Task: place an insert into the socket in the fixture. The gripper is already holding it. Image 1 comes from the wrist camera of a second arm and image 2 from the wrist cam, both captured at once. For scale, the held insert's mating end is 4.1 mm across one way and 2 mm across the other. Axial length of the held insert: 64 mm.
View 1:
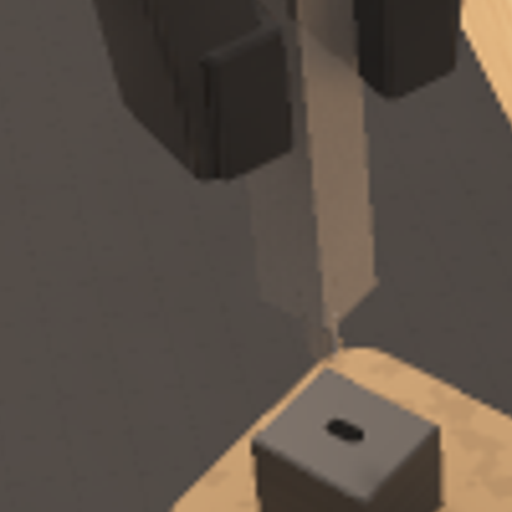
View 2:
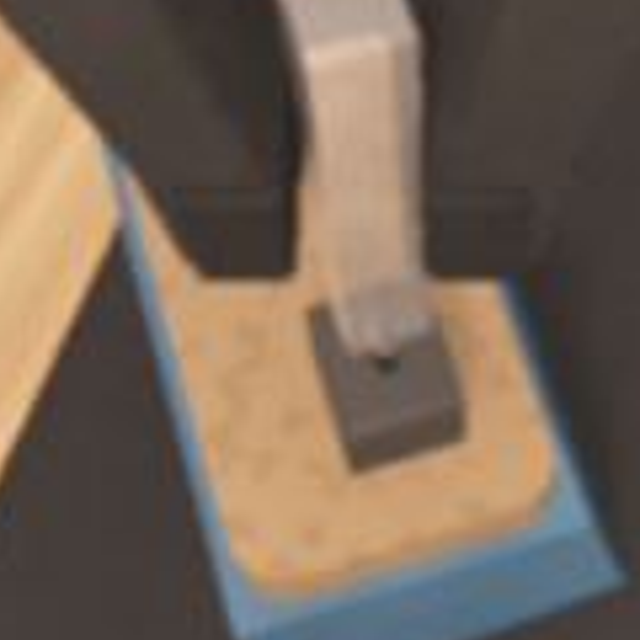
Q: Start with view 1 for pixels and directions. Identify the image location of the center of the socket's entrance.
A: (344, 431)
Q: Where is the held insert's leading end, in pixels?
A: (323, 353)
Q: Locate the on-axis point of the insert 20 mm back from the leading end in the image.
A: (310, 215)
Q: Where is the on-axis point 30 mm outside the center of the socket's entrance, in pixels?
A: (328, 227)
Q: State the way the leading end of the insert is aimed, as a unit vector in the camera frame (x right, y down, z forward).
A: [0.10, 0.79, 0.61]
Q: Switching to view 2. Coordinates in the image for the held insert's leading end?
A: (381, 339)
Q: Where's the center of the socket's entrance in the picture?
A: (383, 353)
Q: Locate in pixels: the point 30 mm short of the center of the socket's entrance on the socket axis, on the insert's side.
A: (369, 230)
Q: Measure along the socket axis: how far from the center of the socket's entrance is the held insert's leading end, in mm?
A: 10.0 mm
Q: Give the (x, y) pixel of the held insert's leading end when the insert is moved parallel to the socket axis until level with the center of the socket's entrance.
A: (385, 376)
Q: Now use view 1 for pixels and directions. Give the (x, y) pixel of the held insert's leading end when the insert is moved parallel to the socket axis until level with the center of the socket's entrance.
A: (329, 417)
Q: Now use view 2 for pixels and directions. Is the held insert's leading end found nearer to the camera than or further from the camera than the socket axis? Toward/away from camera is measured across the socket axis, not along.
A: Nearer
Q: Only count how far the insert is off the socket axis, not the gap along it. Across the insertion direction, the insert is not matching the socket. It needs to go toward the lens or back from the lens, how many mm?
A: Back from the lens, 2.6 mm.
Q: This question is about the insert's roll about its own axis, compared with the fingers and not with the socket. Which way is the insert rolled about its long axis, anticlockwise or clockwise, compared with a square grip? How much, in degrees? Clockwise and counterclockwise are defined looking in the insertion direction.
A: Can't tell exactly from this view: somewhere between 10 degrees anticlockwise and 45 degrees anticlockwise. A closer look or another angle would help.
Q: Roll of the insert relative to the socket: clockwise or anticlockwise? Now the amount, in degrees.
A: Hard to tell from this view: somewhere between 12 degrees clockwise and 23 degrees anticlockwise. I'd look again from closer, or from another side.
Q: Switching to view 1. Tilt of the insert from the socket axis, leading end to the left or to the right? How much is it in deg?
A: 0 degrees
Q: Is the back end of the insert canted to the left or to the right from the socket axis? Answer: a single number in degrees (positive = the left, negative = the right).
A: 0
